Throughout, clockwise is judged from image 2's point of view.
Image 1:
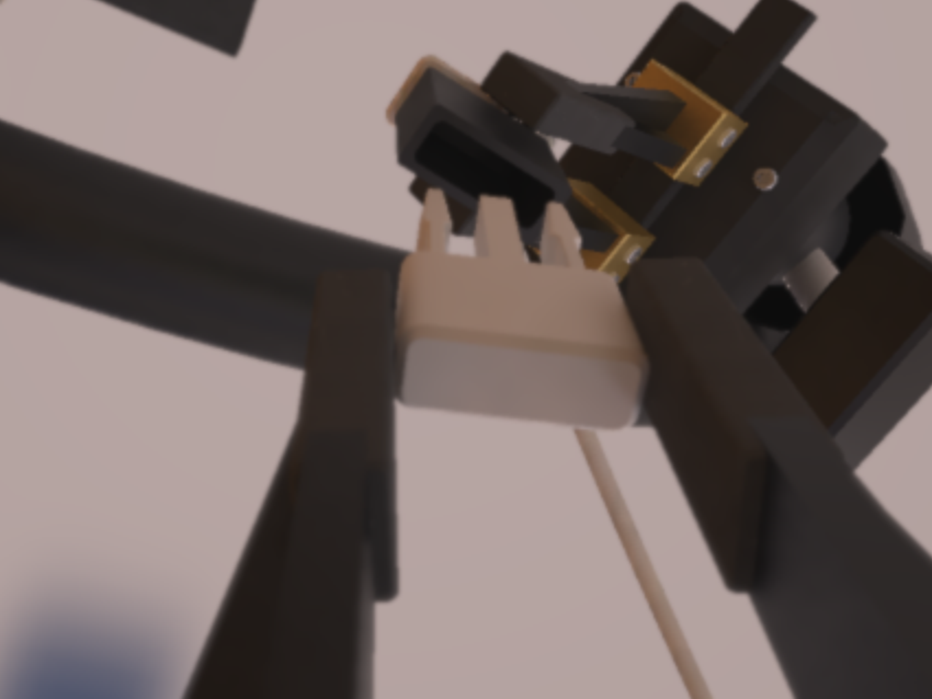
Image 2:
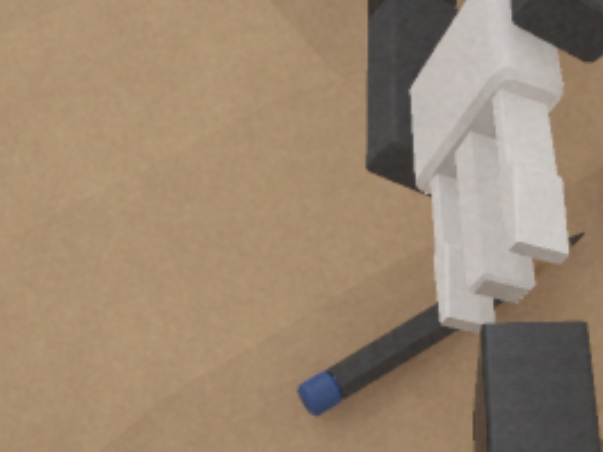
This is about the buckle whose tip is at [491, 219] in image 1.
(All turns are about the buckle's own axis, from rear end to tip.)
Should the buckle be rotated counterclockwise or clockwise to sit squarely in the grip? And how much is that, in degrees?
Clockwise, 9°
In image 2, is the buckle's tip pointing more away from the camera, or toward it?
Toward
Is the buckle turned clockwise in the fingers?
No
